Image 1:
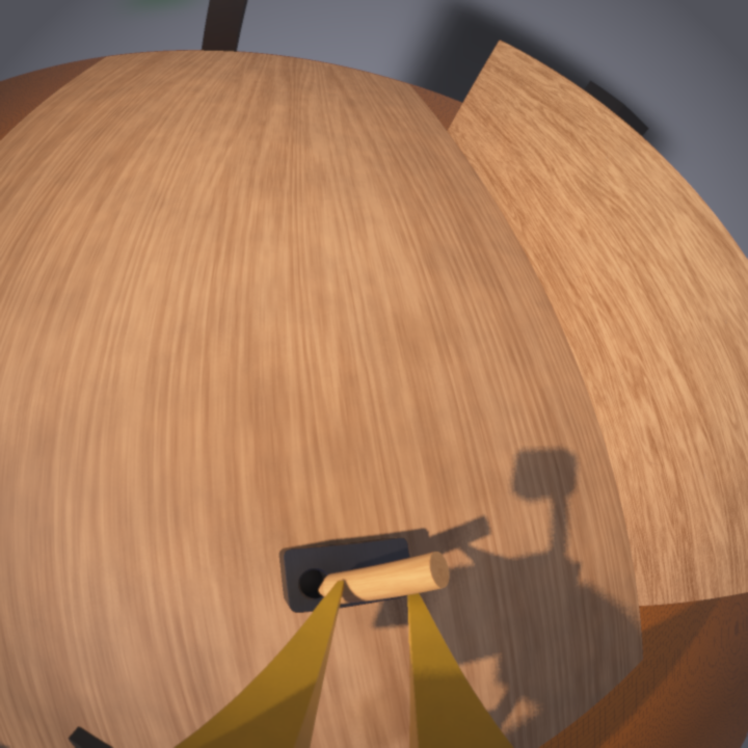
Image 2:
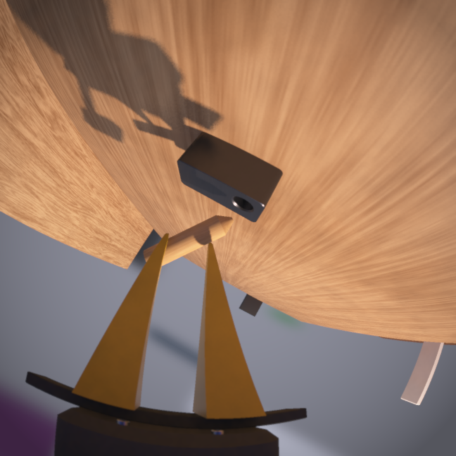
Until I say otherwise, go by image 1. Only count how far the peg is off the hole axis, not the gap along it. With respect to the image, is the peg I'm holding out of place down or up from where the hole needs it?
down

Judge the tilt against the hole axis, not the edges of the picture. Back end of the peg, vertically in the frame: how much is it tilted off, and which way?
12°, up

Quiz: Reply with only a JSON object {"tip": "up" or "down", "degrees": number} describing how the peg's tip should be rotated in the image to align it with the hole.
{"tip": "up", "degrees": 12}

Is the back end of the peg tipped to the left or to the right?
right

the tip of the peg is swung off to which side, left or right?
left
